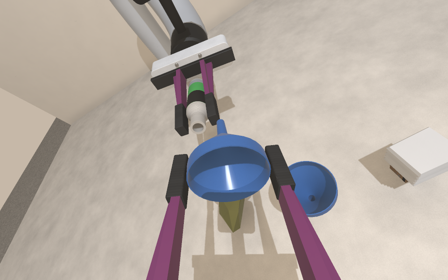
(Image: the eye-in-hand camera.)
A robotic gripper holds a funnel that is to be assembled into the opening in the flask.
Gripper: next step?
Move the funnel 22.0 mm left and 12.5 mm to the far side. Then slide it straight in.
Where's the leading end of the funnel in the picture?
(220, 122)
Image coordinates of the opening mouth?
(198, 127)
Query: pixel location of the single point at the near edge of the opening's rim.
(197, 123)
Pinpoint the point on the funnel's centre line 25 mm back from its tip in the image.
(223, 139)
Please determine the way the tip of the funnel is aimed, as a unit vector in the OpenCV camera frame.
[-0.10, -0.62, 0.77]
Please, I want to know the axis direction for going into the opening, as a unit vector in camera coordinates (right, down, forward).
[-0.10, -0.62, 0.77]
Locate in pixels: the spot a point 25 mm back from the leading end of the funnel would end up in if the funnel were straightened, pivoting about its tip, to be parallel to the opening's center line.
(223, 139)
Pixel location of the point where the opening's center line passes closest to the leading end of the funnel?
(198, 134)
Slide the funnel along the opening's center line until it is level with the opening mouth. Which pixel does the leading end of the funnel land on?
(219, 115)
